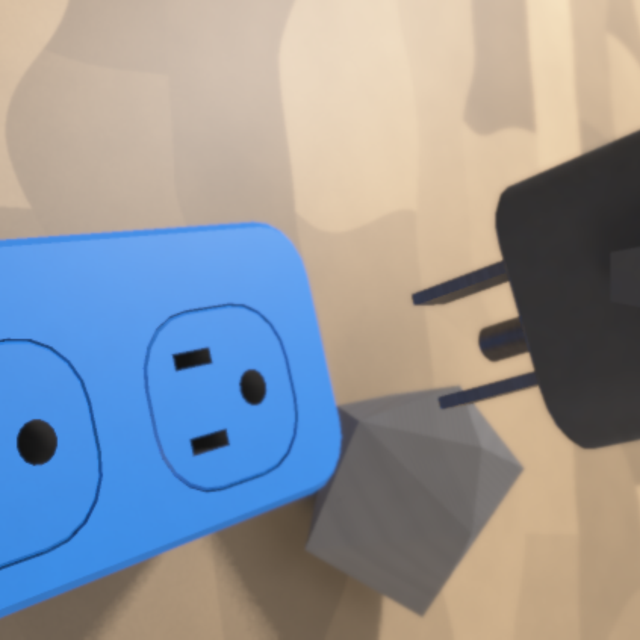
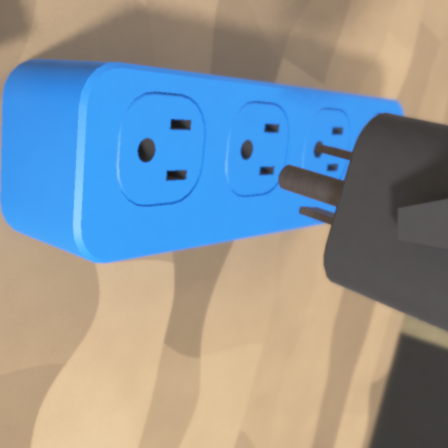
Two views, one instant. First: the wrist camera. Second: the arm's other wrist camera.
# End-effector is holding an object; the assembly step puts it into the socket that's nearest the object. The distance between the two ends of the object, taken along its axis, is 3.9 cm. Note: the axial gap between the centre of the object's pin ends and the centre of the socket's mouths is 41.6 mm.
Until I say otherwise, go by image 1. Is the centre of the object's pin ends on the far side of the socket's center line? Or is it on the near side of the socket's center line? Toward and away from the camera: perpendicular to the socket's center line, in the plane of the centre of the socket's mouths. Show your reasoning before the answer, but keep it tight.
Image 1: tip at (461, 348), socket at (226, 394)
Image 2: tip at (301, 178), socket at (164, 150)
Let g be the gap along the axis, d the offset away from image 1's camera, and s the offset downward in image 1
s ≈ -0.4 mm
In image 1 it looks 30.1 mm out along the axis: 0.66 g + 0.75 d = 30.1
In image 2 it looks 27.2 mm out along the axis: 0.71 g - 0.7 d - 0.05 s = 27.2
Solving: g = 41.7 mm, d = 3.5 mm
=> far side
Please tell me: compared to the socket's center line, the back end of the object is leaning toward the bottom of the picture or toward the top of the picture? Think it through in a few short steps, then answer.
Tip at (461, 348)
10 mm back along its center line: (530, 326)
If it were straight, that would be at (531, 335)
The difference has a component of 8.6 px toward the top of the picture
At about 8.48 px/mm, that's 8.6 / 8.48 = 1.0 mm
Its back end leans asin(1.0 / 10) = 6° that way, so its tip points toward the bottom of the picture
=> up
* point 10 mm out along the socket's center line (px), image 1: (270, 385)
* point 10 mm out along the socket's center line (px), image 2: (194, 155)
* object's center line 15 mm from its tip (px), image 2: (370, 199)
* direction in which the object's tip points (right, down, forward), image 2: [-0.70, -0.30, 0.65]
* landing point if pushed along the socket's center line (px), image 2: (154, 151)
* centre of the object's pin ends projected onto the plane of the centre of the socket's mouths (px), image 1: (241, 388)
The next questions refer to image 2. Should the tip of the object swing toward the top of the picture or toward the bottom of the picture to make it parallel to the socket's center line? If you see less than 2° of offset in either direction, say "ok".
down
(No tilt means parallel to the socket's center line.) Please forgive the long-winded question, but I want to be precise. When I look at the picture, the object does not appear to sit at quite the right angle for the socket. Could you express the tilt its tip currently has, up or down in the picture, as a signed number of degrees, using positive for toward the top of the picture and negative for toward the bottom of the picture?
+6°
